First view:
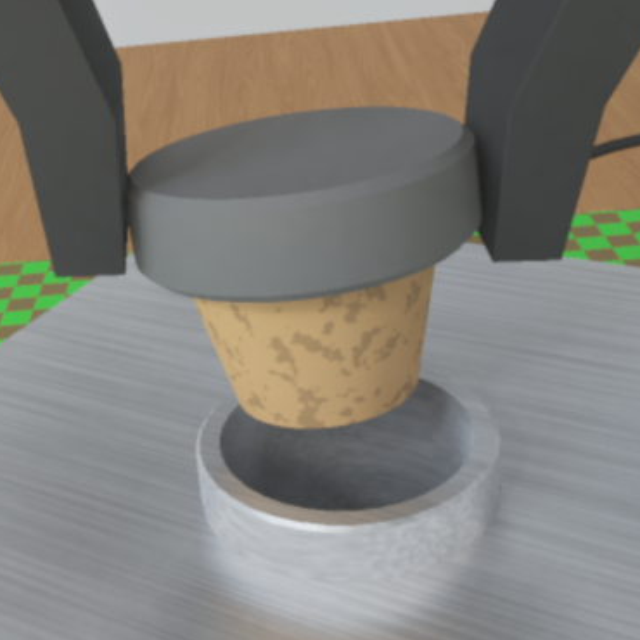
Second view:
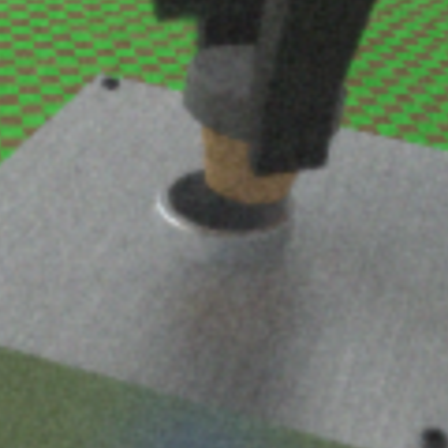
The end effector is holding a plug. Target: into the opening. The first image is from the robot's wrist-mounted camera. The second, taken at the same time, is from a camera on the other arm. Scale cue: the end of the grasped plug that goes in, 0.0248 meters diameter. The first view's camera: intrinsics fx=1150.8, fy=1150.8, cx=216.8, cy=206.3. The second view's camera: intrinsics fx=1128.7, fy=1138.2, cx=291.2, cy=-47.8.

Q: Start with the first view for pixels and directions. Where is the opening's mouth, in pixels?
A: (345, 432)
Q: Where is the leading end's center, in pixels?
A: (327, 384)
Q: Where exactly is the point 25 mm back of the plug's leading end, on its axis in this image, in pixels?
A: (294, 154)
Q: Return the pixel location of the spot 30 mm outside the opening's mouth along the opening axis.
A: (325, 154)
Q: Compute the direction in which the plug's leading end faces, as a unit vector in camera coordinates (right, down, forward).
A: [0.15, 0.95, 0.28]
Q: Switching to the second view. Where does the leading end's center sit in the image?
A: (247, 182)
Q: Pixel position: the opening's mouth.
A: (226, 198)
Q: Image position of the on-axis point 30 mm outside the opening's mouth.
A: (239, 72)
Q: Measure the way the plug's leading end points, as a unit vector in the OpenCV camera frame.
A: [-0.19, 0.95, 0.24]
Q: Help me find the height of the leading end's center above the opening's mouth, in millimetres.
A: 2.9 mm
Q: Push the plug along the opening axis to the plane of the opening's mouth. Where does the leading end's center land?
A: (246, 194)
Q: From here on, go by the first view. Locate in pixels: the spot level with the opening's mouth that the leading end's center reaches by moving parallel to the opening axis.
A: (329, 408)
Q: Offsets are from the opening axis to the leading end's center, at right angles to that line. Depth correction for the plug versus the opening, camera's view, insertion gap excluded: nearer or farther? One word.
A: nearer
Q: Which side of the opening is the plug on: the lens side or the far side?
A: the far side
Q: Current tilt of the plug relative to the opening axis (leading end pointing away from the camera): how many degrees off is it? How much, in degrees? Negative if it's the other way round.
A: -6
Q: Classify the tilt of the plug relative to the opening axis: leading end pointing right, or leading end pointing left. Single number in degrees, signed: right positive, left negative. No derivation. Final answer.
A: 3
